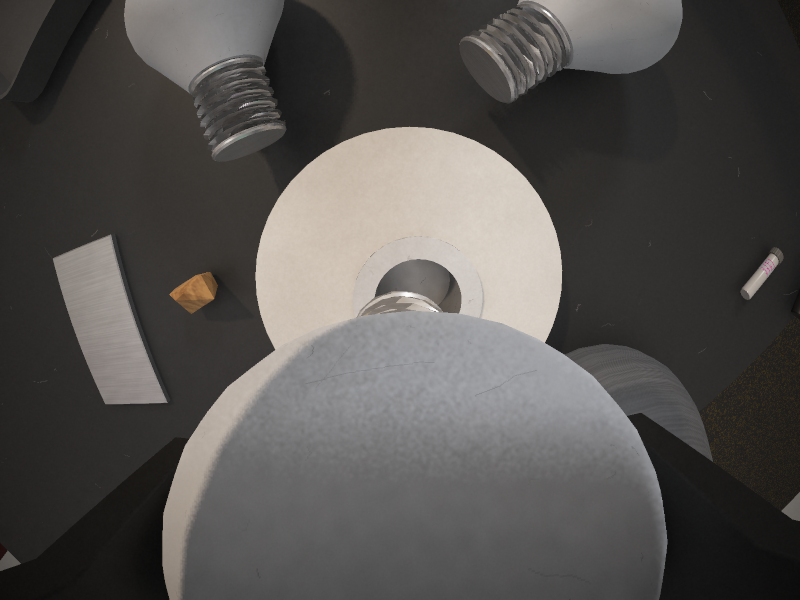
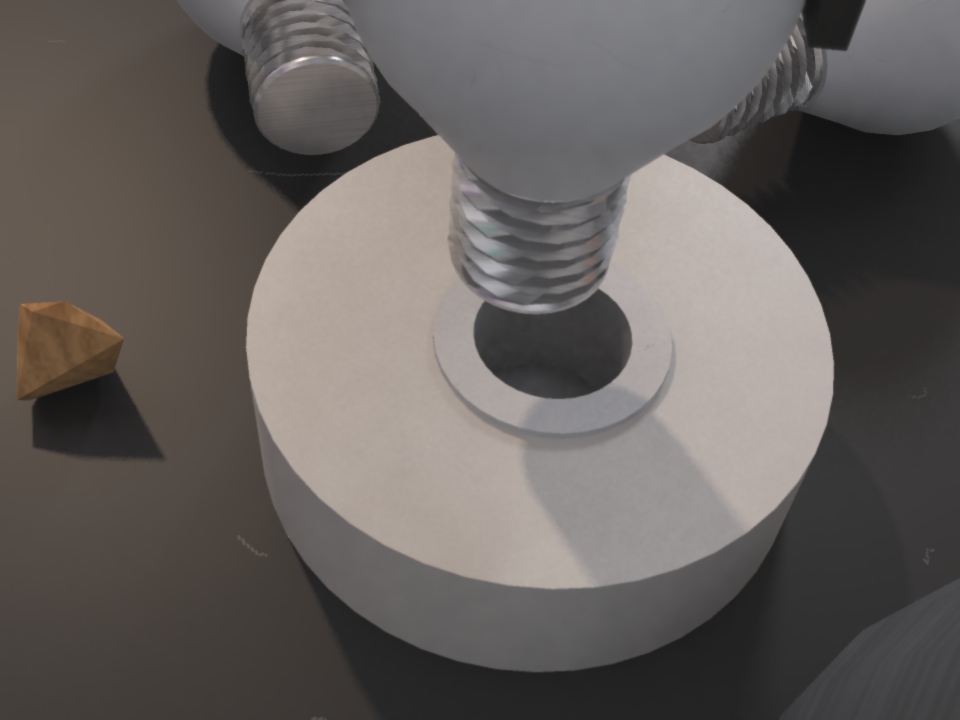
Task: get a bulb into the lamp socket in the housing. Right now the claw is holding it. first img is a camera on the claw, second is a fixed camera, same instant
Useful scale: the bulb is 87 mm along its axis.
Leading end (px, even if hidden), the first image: (401, 336)
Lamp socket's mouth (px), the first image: (418, 302)
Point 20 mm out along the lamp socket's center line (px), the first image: (422, 326)
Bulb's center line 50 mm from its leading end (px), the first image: (410, 490)
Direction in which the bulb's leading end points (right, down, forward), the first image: [-0.02, -0.34, 0.94]
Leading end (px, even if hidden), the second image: (529, 253)
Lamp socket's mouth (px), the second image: (552, 334)
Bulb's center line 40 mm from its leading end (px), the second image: (556, 54)
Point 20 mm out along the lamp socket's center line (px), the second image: (565, 255)
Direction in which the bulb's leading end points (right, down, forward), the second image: [-0.06, 0.58, 0.81]
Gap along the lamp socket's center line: 22 mm
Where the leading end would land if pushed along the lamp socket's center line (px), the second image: (519, 339)
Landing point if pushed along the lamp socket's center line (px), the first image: (400, 308)
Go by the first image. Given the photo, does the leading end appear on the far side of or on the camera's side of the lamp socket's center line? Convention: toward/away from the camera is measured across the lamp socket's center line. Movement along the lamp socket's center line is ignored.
Far side
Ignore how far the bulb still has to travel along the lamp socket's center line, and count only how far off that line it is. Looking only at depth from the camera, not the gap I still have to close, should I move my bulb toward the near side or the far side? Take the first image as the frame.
Toward the near side.
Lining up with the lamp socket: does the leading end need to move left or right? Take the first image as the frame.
Right
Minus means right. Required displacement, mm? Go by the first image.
-6 mm
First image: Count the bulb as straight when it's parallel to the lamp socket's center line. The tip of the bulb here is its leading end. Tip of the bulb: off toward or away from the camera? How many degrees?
Toward, 2.0°
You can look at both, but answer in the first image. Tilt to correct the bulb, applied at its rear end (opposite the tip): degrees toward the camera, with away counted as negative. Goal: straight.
2.0°
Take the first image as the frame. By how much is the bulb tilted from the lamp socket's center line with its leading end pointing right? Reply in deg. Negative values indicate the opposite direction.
-0.5
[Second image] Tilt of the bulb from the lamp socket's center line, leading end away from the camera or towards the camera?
Away
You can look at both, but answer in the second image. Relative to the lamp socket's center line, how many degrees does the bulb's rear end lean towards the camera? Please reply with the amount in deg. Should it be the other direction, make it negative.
1.9
